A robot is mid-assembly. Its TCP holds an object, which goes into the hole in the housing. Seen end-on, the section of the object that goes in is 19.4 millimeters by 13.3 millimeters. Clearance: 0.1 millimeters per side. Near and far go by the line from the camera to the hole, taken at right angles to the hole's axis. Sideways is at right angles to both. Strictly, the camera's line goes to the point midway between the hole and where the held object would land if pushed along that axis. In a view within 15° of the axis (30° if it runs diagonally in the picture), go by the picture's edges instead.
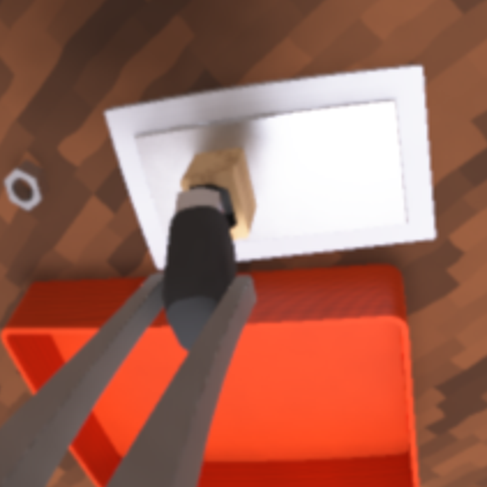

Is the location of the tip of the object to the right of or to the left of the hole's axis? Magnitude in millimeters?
3 mm left
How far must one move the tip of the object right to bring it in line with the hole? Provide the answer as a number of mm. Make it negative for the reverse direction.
+3
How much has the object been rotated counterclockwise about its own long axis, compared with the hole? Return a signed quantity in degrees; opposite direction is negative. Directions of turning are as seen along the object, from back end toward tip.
-1
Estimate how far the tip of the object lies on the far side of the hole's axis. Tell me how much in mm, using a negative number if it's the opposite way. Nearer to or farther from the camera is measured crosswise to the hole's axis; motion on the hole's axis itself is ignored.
-2
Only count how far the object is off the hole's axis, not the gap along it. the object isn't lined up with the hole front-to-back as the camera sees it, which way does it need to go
back, away from the camera
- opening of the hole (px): [214, 209]
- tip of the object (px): [204, 212]
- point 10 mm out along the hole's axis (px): [208, 225]
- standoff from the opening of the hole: 7 mm
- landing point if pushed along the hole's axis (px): [209, 201]
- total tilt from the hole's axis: 12 degrees
